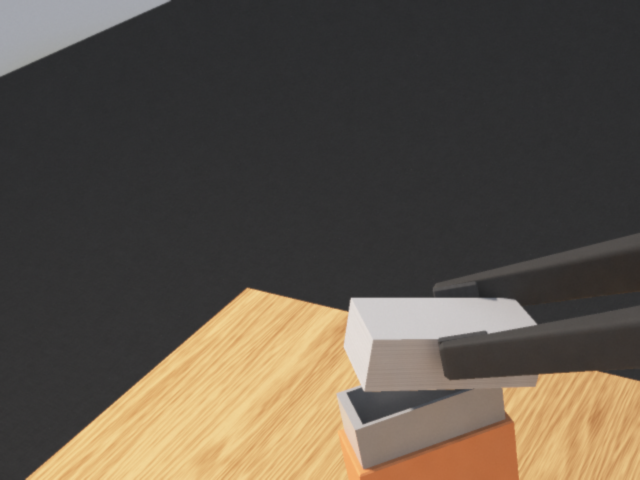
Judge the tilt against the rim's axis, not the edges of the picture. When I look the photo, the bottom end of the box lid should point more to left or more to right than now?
right
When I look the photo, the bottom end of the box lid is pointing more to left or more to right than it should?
left
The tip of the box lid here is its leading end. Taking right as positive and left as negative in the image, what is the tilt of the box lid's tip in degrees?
-17°
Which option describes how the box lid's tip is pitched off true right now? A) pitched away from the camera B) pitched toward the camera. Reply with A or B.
B
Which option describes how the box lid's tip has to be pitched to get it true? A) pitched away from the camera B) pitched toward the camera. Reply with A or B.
A
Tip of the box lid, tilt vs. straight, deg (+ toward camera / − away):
6°
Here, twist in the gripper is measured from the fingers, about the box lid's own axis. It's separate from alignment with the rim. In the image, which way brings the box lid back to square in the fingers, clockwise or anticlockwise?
clockwise
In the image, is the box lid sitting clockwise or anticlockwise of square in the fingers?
anticlockwise
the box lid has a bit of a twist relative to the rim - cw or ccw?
cw
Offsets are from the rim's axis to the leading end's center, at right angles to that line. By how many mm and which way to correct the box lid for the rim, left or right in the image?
7.4 mm left
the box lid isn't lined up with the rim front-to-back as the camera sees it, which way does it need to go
back, away from the camera
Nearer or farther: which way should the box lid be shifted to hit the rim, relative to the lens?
Farther
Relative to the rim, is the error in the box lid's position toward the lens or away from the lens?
Toward the lens
